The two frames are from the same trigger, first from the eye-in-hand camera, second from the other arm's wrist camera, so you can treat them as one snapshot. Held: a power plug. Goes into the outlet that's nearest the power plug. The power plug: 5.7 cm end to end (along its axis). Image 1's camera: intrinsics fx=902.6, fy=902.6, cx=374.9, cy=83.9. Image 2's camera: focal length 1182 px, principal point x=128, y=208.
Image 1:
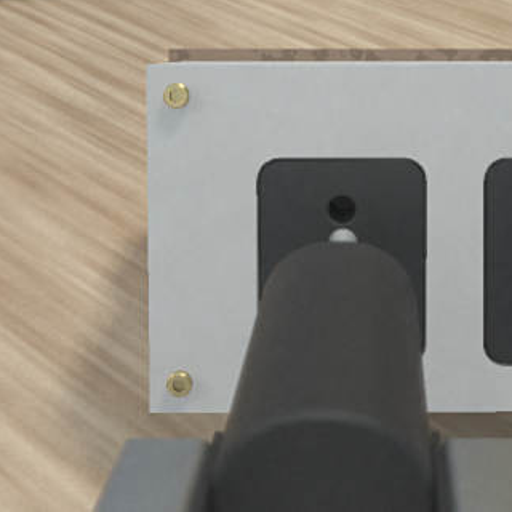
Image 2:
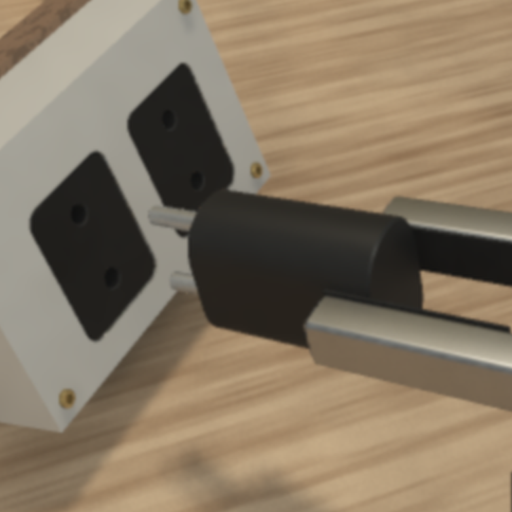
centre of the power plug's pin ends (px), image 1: x=343, y=297
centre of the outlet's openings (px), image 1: x=341, y=262
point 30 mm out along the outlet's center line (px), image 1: x=336, y=311
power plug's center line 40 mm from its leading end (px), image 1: x=331, y=454
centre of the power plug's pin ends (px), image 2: x=163, y=248
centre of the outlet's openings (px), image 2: x=96, y=246
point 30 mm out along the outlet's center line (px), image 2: x=195, y=248
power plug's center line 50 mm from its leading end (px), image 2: x=365, y=287
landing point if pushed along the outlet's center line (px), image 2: x=100, y=246
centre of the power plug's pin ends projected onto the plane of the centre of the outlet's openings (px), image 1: x=346, y=267
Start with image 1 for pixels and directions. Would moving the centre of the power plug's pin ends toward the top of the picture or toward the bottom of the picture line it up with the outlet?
up
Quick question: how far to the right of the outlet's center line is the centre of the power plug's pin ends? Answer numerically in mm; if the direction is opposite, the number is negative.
+0.8
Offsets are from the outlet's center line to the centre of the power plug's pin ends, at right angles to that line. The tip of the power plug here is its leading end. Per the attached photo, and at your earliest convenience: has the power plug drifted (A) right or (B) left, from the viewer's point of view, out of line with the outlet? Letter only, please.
A
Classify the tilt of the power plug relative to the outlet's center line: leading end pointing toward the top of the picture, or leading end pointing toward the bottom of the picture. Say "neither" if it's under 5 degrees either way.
up
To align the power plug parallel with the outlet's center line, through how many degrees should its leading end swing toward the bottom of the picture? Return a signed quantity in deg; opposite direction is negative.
+10
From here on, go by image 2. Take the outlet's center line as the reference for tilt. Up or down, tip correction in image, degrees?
Down 8°
